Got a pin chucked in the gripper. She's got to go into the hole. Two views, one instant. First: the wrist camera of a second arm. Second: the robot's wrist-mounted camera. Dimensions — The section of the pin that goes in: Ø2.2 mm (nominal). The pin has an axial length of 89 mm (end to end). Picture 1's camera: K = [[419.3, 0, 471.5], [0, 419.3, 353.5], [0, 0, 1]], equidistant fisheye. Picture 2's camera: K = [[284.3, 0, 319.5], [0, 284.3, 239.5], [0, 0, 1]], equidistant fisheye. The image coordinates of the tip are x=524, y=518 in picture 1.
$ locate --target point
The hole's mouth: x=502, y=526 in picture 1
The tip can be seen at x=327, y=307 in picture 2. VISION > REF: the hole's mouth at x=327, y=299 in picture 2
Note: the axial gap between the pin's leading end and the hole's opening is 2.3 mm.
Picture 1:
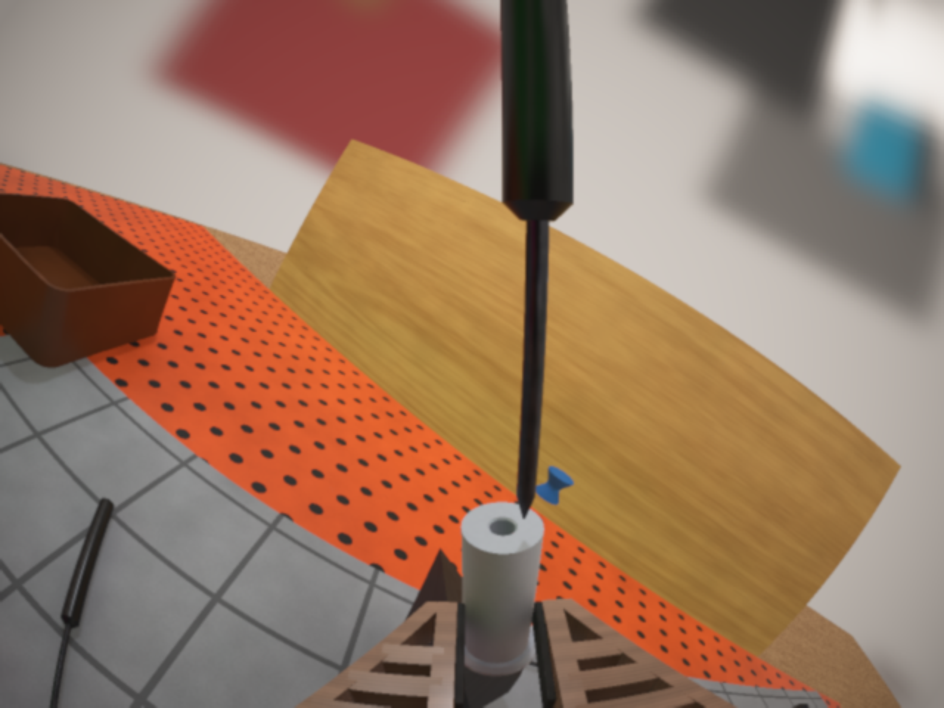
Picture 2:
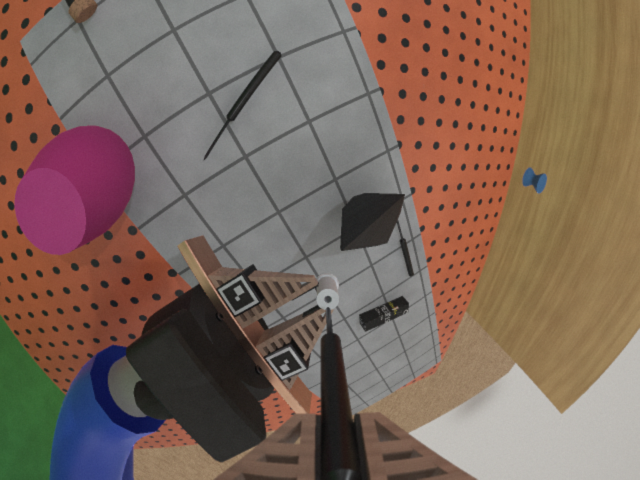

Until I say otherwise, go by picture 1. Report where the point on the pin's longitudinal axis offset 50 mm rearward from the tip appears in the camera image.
x=535, y=43
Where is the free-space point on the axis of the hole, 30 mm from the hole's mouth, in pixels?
x=510, y=267
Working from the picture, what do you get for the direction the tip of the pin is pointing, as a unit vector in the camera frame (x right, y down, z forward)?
[0.00, 0.96, 0.27]
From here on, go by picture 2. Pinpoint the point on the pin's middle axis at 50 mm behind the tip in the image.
x=332, y=367
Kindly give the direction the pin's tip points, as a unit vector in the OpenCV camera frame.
[0.00, -0.11, 0.99]
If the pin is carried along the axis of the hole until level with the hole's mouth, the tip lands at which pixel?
x=327, y=305
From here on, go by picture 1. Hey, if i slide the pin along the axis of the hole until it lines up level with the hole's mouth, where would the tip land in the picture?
x=522, y=533
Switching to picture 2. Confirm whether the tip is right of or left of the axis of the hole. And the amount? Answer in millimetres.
0 mm
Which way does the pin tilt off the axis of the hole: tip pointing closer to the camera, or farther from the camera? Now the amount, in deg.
0.0 degrees
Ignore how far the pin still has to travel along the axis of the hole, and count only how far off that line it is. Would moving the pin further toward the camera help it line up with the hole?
Yes
